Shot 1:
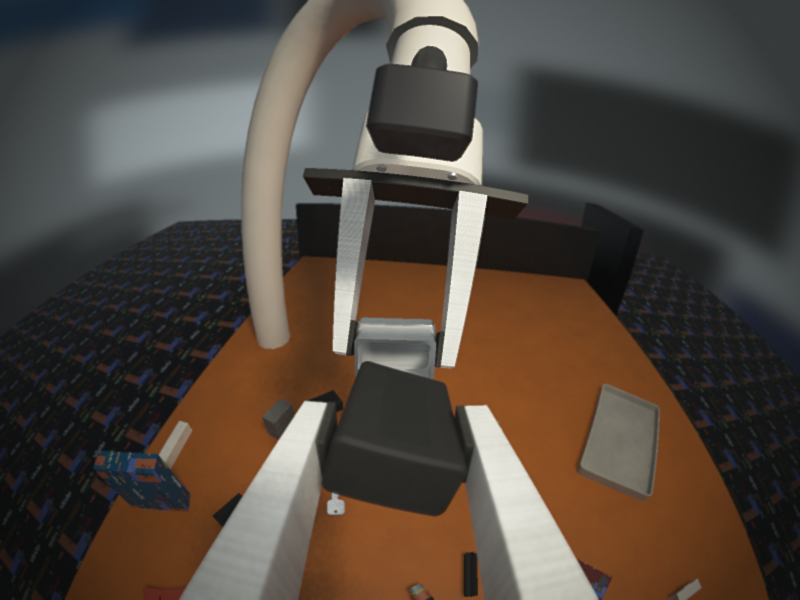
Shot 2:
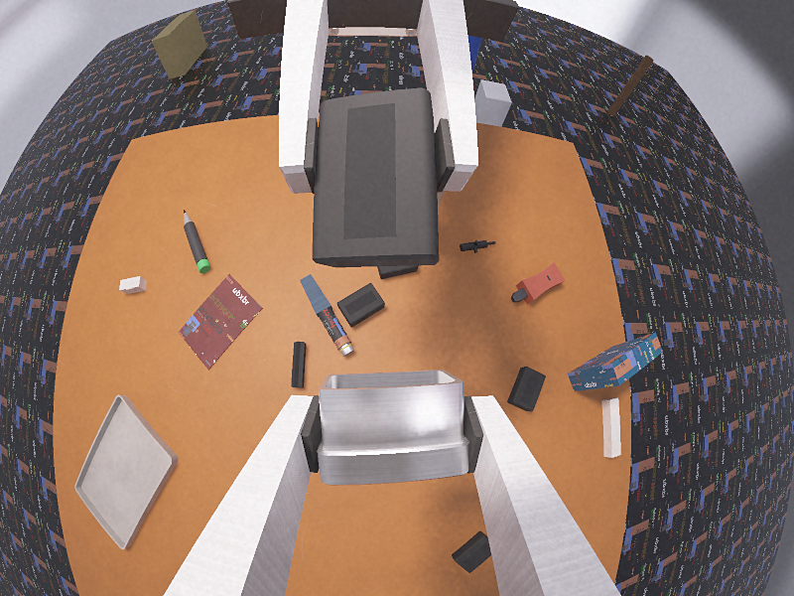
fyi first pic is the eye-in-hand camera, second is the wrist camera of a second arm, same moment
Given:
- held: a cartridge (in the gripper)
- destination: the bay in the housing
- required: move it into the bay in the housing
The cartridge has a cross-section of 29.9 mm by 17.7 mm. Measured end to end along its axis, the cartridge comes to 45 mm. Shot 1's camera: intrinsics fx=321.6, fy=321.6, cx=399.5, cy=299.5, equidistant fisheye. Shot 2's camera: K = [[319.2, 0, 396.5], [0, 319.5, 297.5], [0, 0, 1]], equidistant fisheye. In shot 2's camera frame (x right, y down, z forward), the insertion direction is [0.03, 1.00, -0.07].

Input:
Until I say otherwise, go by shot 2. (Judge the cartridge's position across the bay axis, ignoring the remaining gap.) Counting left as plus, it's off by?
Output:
1.8 mm
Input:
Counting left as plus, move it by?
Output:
-1.8 mm
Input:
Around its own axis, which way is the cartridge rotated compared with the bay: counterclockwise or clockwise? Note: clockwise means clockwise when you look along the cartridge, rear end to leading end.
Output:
Clockwise
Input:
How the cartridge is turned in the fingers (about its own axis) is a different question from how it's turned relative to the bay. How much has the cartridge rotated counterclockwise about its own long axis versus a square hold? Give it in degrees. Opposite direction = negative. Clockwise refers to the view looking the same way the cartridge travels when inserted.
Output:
-16
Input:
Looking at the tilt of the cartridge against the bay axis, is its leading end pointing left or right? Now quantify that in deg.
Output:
Left, 1 degree
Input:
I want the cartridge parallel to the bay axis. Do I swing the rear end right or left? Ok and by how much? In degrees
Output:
Left, 1 degree
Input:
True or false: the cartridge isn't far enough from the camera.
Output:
True
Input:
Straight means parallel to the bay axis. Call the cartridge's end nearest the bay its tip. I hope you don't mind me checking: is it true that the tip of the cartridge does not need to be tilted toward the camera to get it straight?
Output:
No
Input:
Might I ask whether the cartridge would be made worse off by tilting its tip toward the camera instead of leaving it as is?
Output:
No
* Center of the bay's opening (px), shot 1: (394, 363)
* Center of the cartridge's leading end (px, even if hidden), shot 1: (398, 393)
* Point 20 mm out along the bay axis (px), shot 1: (393, 387)
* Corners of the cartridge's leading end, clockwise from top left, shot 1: (364, 361), (445, 384), (429, 422), (353, 400)
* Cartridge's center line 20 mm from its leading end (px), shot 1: (396, 425)
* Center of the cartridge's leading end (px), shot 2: (378, 263)
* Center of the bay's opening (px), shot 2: (388, 379)
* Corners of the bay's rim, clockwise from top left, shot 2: (331, 374), (439, 369), (458, 381), (323, 388)
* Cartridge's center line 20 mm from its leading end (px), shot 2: (378, 187)
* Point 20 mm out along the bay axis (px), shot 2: (386, 302)
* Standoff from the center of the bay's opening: 29.5 mm
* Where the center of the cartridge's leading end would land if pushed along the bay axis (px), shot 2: (382, 381)
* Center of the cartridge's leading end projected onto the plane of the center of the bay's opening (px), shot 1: (399, 356)
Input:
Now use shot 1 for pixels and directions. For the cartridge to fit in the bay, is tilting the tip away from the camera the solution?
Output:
No
